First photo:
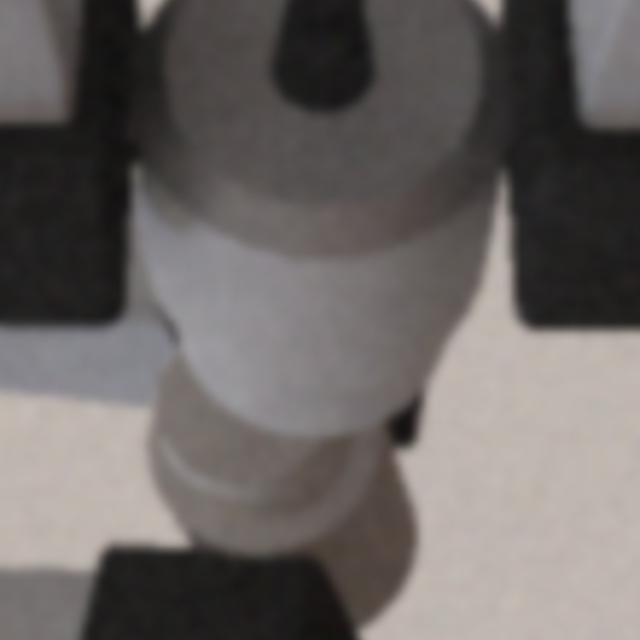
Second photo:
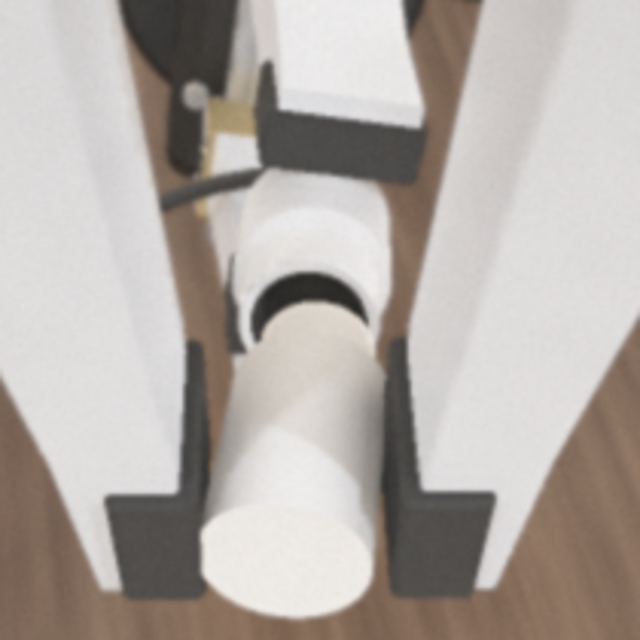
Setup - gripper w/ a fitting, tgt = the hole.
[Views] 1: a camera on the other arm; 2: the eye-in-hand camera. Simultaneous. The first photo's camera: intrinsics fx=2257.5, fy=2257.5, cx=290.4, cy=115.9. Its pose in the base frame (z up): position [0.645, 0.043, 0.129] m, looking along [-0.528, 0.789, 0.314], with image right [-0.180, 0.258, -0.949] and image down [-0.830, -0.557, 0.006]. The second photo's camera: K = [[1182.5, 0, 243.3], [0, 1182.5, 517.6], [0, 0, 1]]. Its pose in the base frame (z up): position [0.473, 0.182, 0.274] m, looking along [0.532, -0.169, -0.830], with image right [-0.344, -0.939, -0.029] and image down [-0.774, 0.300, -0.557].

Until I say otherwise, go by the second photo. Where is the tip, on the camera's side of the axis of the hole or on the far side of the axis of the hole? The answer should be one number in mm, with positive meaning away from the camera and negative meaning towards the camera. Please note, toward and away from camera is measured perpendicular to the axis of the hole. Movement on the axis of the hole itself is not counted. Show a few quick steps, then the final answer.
The second photo: tip at (318, 346), hole at (308, 324)
The first photo: tip at (245, 397), hole at (313, 312)
Let g be the gap along the axis, d the offset away from the second photo's camera, and s the offset to the right in the second photo
s ≈ 1.2 mm
In the second photo it looks 2.3 mm out along the axis: 0.51 g + 0.86 d - 0.01 s = 2.3
In the first photo it looks -4.2 mm across the axis (right is positive): 0.99 d - 0.11 s = -4.2
Solving: g = 11.5 mm, d = -4.1 mm
Answer: -4.1
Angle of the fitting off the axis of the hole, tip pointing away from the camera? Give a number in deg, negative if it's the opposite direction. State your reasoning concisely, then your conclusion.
If it were straight, the fitting would be seen about 32° from end-on
It's seen about 41° from end-on
Its rear end leans 41 - 32 = 9° away from the camera, so its tip points towards the camera
Answer: -9
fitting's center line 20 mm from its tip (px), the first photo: (292, 494)
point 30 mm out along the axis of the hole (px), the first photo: (306, 494)
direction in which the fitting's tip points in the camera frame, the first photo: [-0.15, -0.46, -0.87]
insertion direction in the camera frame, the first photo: [0.01, -0.51, -0.86]
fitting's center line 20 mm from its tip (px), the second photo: (296, 479)
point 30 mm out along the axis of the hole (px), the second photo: (299, 480)
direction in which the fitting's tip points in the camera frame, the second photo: [0.15, -0.74, 0.65]
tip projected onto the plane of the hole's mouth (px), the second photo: (320, 293)
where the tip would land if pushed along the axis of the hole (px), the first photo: (243, 320)
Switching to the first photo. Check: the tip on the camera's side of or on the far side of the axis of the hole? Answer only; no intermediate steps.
camera's side
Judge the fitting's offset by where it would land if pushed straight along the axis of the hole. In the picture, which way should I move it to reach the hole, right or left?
right
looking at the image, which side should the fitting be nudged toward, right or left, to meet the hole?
right
